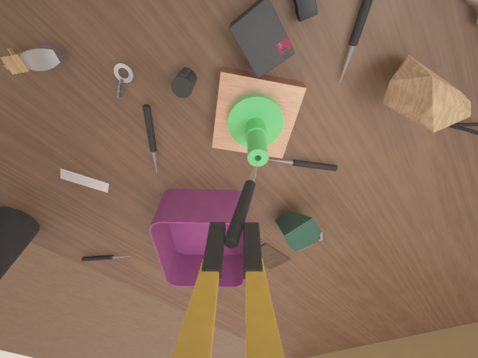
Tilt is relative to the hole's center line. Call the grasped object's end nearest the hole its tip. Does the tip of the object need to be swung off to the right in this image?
No.
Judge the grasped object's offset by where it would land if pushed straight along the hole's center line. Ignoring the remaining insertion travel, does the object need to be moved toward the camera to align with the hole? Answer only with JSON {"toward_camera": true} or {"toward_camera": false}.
{"toward_camera": true}
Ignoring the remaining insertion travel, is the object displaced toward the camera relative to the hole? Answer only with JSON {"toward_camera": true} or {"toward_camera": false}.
{"toward_camera": false}
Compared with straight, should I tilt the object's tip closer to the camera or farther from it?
Closer to the camera.
